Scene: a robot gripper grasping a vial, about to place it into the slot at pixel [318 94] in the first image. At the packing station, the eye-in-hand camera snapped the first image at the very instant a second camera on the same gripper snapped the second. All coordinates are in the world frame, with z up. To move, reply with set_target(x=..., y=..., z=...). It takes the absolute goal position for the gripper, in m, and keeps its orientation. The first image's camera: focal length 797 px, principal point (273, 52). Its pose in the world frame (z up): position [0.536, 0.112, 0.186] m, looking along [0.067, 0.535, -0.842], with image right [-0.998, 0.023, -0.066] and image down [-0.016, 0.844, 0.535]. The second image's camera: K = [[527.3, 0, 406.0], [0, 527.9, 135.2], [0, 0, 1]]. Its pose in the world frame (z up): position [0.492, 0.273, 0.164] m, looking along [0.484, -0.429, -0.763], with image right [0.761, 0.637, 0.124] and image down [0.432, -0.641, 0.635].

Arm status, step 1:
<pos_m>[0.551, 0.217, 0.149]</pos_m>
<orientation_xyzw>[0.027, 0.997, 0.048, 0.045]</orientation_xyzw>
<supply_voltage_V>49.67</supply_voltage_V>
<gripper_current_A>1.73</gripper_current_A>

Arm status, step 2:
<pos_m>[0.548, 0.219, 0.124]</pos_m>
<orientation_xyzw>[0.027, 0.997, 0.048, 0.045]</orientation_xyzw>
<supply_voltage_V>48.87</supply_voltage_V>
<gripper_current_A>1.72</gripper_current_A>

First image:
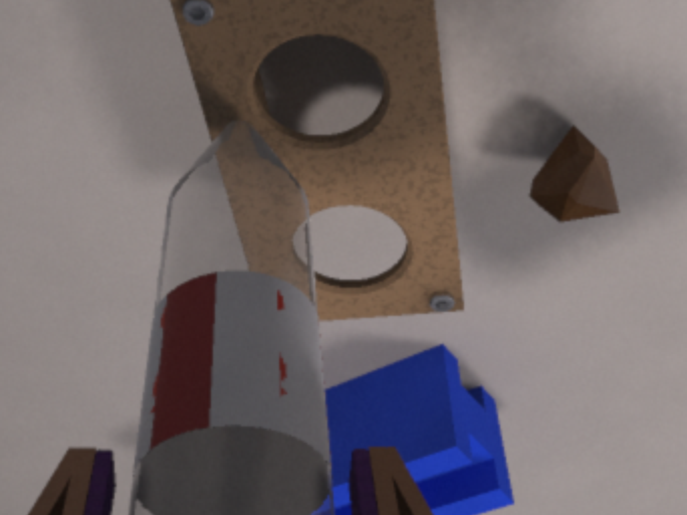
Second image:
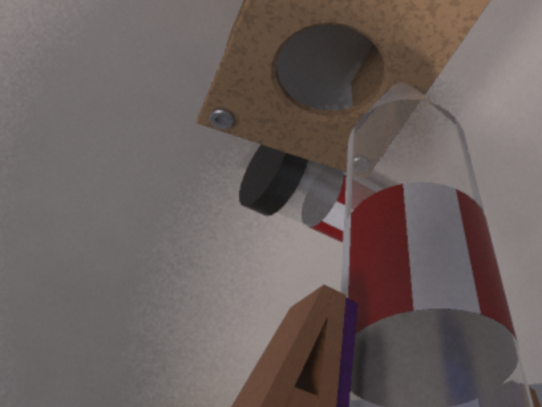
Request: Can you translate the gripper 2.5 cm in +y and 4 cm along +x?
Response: set_target(x=0.588, y=0.244, z=0.124)

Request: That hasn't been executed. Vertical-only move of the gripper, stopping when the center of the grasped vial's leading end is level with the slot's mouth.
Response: set_target(x=0.548, y=0.219, z=0.120)
